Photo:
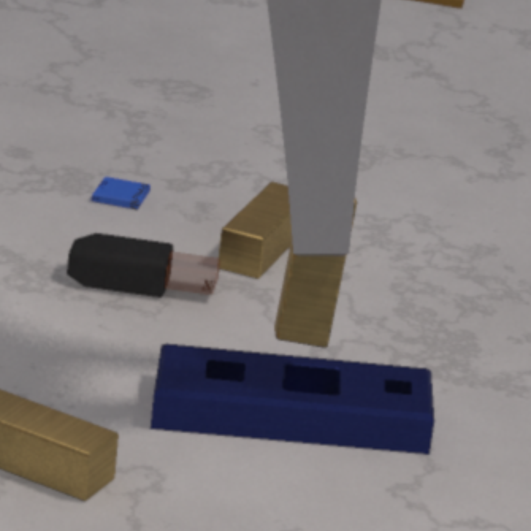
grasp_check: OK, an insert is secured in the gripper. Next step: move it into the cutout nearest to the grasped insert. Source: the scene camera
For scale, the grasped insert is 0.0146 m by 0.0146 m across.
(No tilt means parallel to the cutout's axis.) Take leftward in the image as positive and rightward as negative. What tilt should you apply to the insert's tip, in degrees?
-4.4°
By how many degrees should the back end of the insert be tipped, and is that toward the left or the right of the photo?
4.4°, toward the left.
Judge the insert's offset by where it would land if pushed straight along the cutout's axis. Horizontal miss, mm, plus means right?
-4.6 mm
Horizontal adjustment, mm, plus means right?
4.6 mm
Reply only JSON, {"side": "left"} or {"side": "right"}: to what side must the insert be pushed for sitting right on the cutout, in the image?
{"side": "right"}
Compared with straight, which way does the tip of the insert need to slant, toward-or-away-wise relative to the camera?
Away from the camera
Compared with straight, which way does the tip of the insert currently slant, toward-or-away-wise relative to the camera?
Toward the camera
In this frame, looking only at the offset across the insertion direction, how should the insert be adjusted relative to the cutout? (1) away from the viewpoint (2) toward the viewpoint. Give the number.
1
